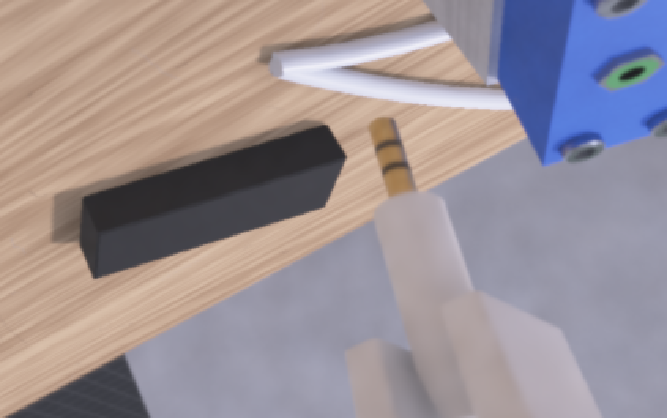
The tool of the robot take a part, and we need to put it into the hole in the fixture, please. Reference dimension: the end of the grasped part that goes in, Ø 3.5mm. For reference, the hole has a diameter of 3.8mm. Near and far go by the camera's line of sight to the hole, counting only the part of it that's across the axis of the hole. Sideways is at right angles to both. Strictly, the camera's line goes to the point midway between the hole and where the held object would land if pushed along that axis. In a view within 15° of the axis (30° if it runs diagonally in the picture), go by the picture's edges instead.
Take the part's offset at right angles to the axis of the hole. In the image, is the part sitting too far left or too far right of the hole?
Left
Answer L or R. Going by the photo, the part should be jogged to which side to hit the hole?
R
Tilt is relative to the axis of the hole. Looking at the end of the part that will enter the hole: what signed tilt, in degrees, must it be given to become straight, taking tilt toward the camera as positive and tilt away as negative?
11°
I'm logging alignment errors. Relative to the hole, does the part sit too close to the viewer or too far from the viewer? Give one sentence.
It sits too close to the viewer.
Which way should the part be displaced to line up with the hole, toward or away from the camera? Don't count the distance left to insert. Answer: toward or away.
away
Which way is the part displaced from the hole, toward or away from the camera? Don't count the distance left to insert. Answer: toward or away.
toward
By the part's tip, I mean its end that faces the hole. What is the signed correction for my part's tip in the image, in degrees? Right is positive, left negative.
-4°
